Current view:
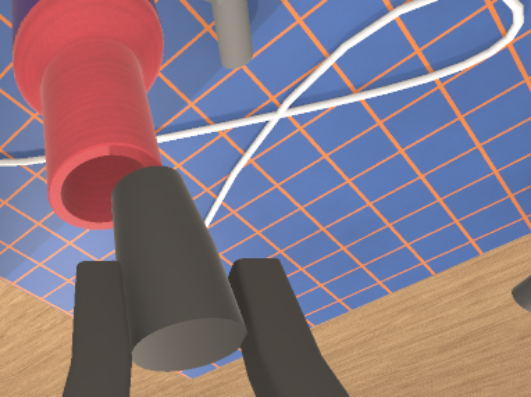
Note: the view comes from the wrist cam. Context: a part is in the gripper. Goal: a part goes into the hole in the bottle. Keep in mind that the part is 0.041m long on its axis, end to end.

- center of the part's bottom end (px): [146, 191]
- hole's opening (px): [105, 190]
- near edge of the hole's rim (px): [98, 156]
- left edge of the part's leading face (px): [111, 200]
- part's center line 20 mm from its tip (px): [165, 260]
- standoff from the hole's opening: 2.7 mm
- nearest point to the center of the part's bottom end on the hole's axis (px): [106, 198]
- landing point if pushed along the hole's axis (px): [145, 183]
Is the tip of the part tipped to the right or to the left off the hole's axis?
left
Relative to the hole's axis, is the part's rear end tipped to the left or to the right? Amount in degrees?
right, 3 degrees
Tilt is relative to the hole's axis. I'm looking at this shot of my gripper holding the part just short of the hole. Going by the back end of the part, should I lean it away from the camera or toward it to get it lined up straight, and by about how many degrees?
Toward the camera, 5°
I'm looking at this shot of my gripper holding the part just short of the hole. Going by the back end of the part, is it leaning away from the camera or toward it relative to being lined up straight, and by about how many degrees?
Away from the camera, 5°
